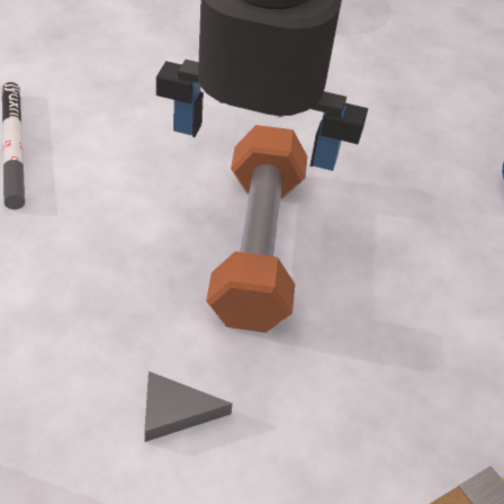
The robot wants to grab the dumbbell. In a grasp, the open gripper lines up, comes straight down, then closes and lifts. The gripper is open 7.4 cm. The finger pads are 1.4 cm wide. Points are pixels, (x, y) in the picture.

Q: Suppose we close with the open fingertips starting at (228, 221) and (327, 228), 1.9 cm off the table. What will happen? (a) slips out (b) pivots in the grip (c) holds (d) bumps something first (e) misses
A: c
